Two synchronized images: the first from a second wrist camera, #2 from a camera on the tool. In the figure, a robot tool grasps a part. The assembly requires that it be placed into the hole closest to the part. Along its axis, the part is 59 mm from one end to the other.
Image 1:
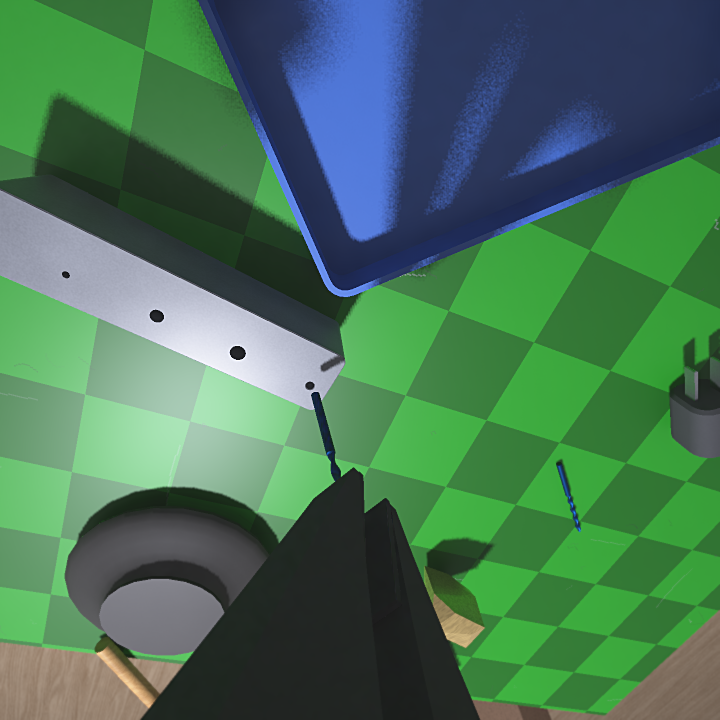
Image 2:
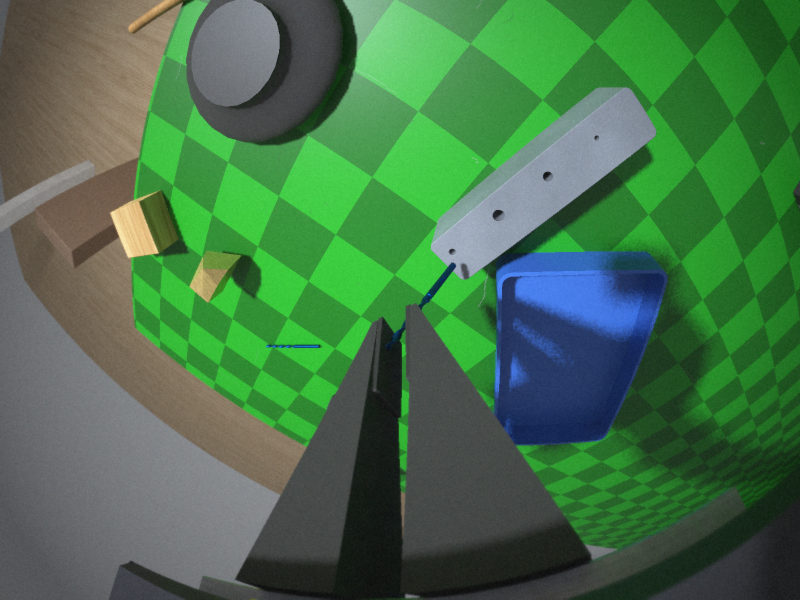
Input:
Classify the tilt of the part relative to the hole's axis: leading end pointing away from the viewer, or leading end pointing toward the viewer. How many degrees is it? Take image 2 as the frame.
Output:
toward, 7°
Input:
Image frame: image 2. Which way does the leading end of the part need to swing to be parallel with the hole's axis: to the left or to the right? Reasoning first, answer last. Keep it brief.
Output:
Leading end at [453, 264]
50 mm back along its center line: [400, 332]
If it were straight, that would be at [444, 333]
The difference has a component of 44.6 px to the left
At about 2.74 px/mm, that's 44.6 / 2.74 = 16.3 mm
Its rear end leans asin(16.3 / 50) = 19° that way, so its leading end points to the right
Answer: left
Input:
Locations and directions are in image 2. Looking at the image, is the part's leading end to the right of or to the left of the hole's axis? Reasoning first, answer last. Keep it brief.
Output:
Leading end at [453, 264], hole at [452, 252]
Gap along the axis ≈ 9.1 mm
Pushed straight in, it lands at [454, 256]
Its miss has a component of 2.6 px to the right
Scale that way ≈ 1.99 px/mm
Offset = 2.6 / 1.99 = 1.3 mm
Answer: right
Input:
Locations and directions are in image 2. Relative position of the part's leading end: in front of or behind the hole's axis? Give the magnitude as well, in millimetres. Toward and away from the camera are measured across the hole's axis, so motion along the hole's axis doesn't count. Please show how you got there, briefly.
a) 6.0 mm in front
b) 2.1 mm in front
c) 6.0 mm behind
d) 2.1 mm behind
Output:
Image 2: leading end at [453, 264], hole at [452, 252]
Image 1: leading end at [315, 394], hole at [310, 385]
Let g be the gap along the axis, d the offset away from image 2's camera, and s the offset to the right in image 2
s ≈ 1.3 mm
In image 2 it looks 6.0 mm out along the axis: 0.45 g + 0.89 d - 0.01 s = 6.0
In image 1 it looks 3.1 mm out along the axis: 0.5 g - 0.18 d - 0.85 s = 3.1
Solving: g = 9.2 mm, d = 2.1 mm
Answer: d
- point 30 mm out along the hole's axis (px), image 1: [310, 431]
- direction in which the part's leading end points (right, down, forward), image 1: [-0.26, -0.67, 0.69]
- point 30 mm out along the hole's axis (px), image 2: [447, 283]
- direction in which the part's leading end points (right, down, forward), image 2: [0.50, -0.58, 0.65]
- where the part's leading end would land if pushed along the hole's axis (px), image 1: [314, 381]
